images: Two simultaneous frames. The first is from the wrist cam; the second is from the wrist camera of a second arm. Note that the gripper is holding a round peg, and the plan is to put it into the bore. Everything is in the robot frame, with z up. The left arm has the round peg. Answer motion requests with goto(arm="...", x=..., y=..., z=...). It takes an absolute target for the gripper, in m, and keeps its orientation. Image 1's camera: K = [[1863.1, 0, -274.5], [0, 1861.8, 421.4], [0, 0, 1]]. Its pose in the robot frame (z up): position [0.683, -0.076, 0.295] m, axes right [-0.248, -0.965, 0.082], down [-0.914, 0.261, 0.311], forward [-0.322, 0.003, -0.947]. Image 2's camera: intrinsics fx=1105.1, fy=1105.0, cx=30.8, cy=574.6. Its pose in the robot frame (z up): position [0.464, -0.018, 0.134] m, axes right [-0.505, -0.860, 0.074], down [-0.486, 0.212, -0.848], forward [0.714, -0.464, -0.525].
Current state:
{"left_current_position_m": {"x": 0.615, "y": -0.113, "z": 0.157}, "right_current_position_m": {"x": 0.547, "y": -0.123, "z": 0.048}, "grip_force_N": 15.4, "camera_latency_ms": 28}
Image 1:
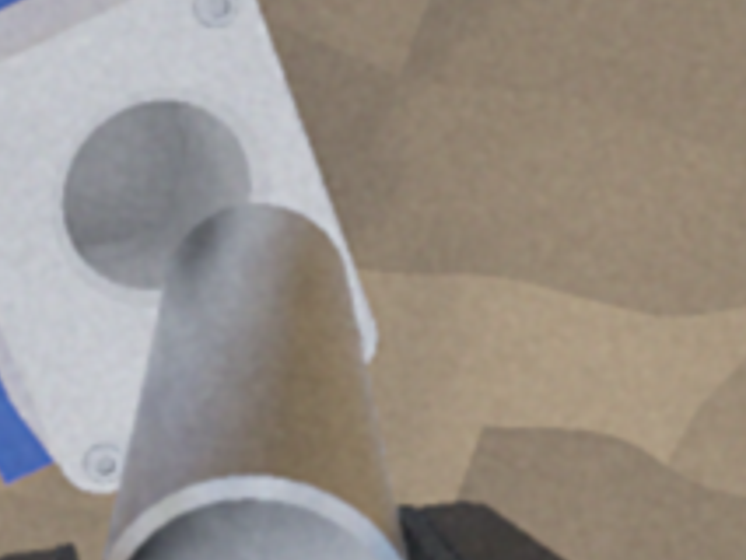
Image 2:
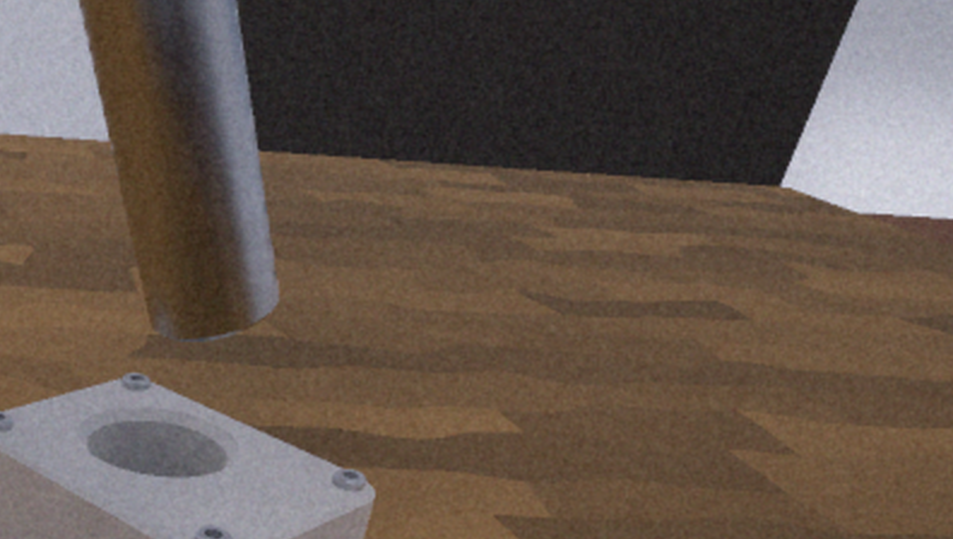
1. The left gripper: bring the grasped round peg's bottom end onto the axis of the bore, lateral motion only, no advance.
goto(arm="left", x=0.622, y=-0.110, z=0.157)

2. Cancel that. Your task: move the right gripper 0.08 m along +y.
goto(arm="right", x=0.547, y=-0.043, z=0.048)
